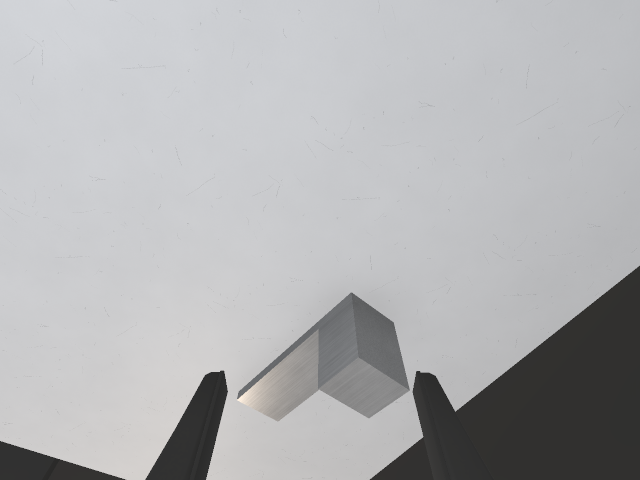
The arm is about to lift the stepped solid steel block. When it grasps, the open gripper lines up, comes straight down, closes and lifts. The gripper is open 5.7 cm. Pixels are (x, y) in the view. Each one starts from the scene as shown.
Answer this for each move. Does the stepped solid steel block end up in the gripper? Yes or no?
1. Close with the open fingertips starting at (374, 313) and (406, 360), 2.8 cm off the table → No
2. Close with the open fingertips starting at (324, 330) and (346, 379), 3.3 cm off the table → No
